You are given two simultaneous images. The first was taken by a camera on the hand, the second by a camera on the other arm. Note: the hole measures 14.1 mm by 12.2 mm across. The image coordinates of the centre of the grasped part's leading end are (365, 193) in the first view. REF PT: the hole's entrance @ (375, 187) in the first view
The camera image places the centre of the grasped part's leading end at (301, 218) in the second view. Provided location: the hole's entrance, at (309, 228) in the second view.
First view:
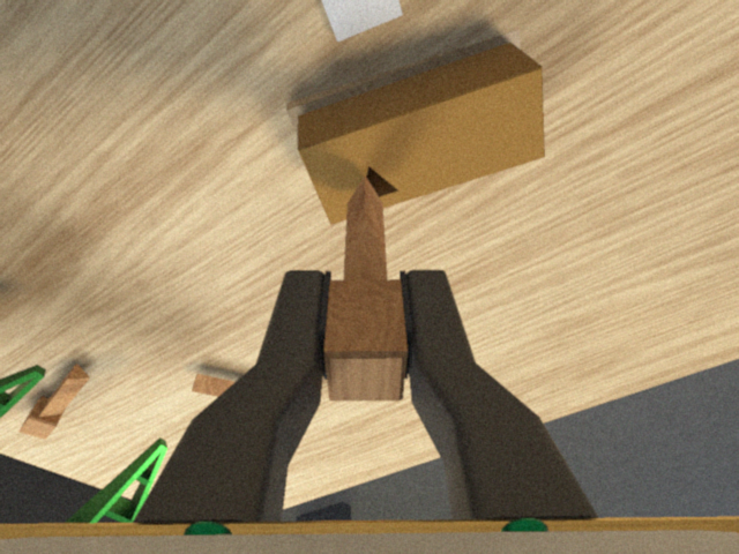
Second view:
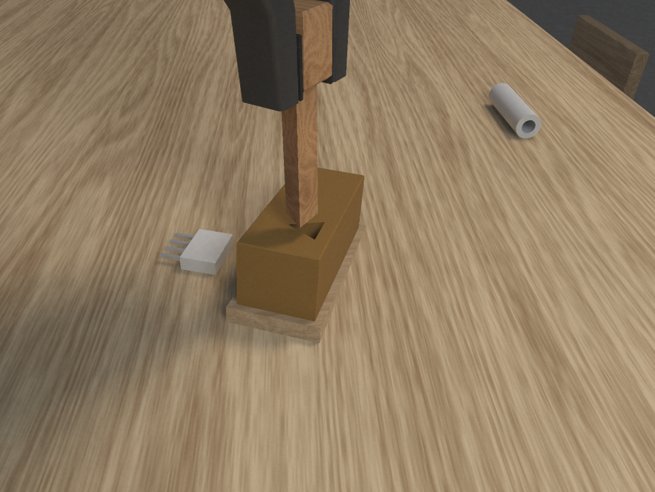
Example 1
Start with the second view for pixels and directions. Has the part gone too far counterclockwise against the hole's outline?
No
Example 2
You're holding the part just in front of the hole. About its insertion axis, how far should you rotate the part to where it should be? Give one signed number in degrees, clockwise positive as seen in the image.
-16.7°
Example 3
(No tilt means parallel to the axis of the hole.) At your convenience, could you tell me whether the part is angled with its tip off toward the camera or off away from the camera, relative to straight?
Away
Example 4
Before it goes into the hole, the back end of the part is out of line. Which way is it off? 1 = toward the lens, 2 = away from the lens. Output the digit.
1
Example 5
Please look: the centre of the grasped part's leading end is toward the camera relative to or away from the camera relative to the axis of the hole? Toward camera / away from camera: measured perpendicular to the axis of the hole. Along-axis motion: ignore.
toward
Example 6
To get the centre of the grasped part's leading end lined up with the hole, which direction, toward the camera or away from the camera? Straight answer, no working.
away
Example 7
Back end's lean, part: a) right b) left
b
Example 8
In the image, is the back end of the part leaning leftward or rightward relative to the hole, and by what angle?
Leftward, 4.0°
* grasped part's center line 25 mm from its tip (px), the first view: (365, 240)
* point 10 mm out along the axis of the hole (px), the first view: (379, 203)
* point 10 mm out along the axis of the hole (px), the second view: (310, 203)
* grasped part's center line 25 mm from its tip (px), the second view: (299, 154)
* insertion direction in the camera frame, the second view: [-0.07, 0.85, 0.51]
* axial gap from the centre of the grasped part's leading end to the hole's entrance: 5.5 mm
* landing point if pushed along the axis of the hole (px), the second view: (300, 232)
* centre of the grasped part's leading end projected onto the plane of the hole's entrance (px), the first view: (363, 184)
